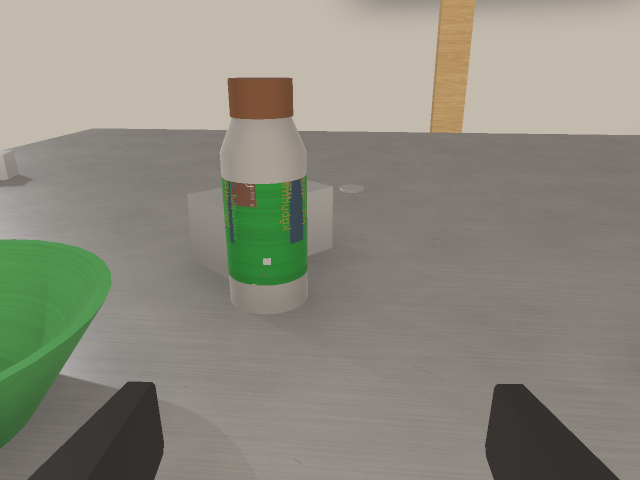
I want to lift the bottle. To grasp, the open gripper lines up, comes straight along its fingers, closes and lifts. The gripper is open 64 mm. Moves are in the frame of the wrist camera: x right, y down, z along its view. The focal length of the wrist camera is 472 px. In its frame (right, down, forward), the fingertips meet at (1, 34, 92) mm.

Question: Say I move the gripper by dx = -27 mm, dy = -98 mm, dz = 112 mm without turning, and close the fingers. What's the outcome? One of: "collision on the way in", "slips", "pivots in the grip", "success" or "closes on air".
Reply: success

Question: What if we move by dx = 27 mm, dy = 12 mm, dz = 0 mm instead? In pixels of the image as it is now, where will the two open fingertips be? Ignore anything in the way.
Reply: (296, 475) and (627, 478)

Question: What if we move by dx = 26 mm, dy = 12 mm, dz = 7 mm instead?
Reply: (297, 462) and (604, 464)

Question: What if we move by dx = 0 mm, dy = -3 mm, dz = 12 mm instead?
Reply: (178, 379) and (469, 380)

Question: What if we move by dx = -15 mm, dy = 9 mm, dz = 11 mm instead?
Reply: (109, 439) and (403, 441)

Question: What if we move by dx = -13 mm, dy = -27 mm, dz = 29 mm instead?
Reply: (146, 266) and (397, 266)

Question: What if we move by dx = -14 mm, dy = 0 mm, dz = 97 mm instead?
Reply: (207, 325) and (367, 325)
